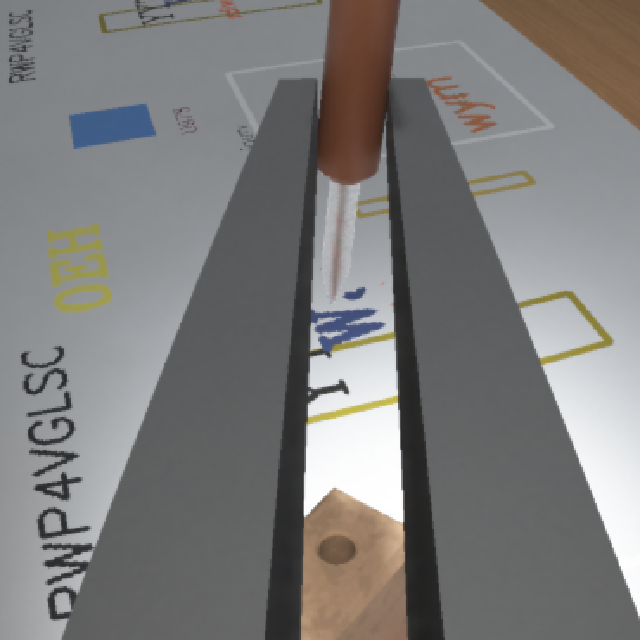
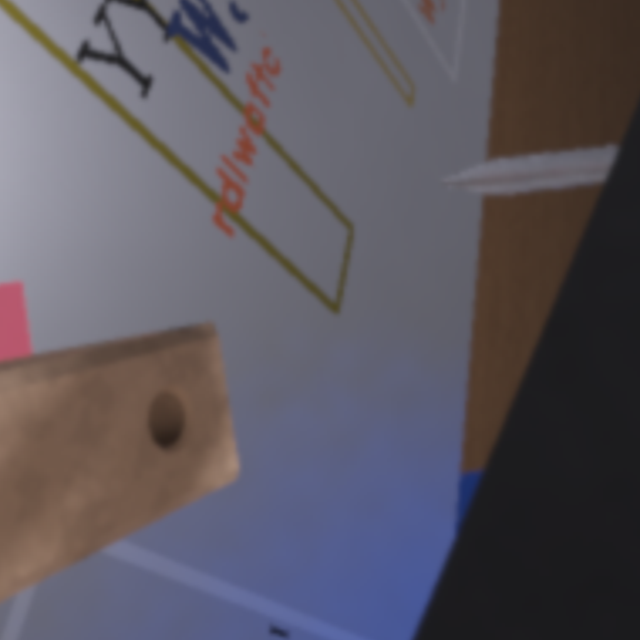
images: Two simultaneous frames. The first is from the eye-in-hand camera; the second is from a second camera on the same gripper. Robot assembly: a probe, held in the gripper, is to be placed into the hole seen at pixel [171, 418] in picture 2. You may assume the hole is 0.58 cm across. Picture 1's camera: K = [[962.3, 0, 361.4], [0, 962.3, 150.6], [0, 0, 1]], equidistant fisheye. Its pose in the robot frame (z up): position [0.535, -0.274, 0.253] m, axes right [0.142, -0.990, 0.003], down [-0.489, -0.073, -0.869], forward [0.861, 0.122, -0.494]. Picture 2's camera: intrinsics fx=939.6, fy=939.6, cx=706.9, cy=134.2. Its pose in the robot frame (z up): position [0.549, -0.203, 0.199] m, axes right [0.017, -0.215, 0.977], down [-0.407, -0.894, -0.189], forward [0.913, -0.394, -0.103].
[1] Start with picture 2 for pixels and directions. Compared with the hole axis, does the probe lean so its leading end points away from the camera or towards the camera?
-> towards

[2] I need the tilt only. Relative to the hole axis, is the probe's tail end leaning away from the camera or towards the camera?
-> away

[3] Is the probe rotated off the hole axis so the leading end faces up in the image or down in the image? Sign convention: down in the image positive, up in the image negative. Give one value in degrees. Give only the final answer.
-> -4

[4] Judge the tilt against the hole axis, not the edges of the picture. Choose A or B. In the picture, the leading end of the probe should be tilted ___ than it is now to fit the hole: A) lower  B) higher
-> A

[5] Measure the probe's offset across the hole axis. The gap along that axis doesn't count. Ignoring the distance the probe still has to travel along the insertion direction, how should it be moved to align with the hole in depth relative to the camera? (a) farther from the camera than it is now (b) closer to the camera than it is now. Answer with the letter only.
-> b

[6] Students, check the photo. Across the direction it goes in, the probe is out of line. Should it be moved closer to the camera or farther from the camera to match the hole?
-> Closer
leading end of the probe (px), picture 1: (331, 302)
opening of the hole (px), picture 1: (337, 547)
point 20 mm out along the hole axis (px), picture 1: (334, 465)
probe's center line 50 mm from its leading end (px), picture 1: (361, 29)
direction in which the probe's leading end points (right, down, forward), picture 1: [-0.10, 0.87, 0.49]
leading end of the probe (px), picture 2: (443, 182)
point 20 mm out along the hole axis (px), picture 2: (348, 387)
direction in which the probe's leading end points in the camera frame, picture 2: [-0.99, 0.11, 0.05]
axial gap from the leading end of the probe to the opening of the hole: 23 mm
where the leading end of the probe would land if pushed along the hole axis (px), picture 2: (286, 213)
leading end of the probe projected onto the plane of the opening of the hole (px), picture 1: (333, 397)
